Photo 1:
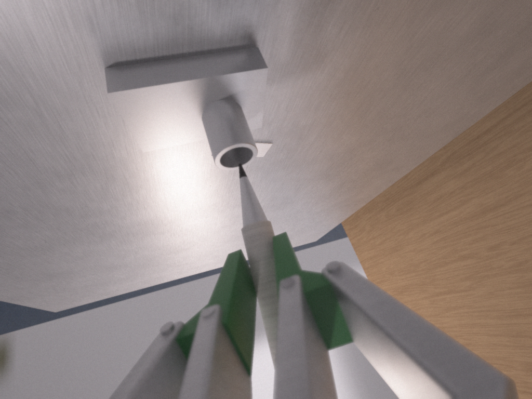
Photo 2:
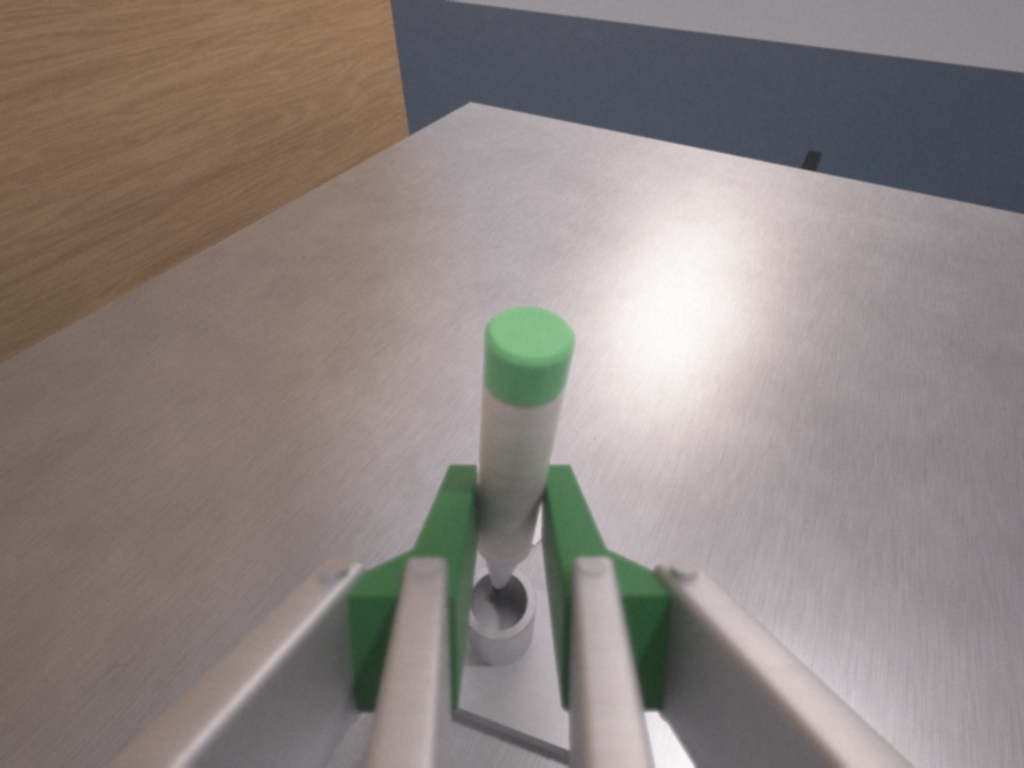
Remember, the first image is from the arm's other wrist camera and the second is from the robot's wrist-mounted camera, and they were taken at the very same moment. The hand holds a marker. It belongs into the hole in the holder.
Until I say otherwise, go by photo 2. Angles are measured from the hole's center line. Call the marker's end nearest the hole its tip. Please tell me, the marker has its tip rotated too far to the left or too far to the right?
Too far to the left.

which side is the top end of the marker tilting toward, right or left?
right

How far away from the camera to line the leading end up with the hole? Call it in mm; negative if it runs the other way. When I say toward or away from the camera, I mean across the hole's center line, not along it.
-1

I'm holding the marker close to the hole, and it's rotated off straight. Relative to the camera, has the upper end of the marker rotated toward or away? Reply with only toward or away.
away

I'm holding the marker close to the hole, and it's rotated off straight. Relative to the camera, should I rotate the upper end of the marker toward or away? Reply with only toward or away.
toward
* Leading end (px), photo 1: [239, 164]
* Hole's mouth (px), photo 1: [236, 157]
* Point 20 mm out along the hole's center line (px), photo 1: [246, 186]
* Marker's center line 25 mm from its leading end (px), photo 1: [249, 202]
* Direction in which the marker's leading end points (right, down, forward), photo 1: [-0.26, -0.90, 0.34]
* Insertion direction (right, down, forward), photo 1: [-0.32, -0.87, 0.37]
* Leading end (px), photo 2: [497, 592]
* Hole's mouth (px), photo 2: [499, 599]
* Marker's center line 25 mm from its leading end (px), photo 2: [501, 561]
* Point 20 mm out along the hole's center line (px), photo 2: [498, 578]
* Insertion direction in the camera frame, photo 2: [0.00, 0.68, 0.73]
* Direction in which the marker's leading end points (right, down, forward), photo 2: [-0.07, 0.70, 0.71]
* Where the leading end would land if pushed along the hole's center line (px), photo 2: [497, 597]
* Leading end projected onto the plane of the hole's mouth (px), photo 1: [237, 158]

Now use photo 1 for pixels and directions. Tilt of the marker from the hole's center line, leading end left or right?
Right

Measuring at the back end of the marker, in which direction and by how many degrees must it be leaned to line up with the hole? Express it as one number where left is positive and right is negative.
-4°
